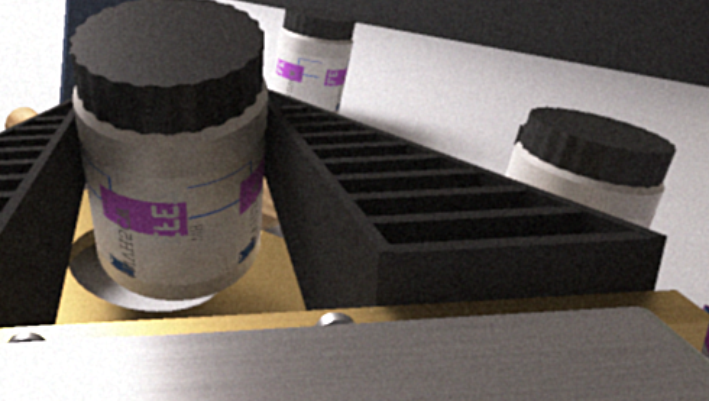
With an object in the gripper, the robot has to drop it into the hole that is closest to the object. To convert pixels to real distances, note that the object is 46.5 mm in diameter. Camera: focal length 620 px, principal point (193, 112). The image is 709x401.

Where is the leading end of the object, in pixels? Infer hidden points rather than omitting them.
(178, 239)
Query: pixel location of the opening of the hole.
(148, 260)
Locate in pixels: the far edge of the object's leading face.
(181, 190)
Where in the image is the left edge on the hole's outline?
(69, 250)
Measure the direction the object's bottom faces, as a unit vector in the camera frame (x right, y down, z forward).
[0.03, 0.83, 0.56]
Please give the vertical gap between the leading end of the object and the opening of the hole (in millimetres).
14.1
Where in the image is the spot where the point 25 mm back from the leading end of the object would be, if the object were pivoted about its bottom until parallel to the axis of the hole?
(189, 160)
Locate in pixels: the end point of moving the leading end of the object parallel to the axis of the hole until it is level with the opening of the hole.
(173, 281)
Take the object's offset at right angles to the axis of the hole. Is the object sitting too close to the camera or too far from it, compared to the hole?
Too close
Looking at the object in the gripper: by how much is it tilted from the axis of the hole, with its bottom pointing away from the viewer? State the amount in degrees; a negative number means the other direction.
16
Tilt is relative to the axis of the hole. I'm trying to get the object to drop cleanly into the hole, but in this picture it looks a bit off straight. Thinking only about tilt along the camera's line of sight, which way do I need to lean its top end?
Away from the camera
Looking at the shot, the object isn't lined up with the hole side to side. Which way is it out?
Right
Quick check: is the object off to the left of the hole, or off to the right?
It's off to the right.
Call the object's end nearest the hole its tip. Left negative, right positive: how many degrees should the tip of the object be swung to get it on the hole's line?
-8°
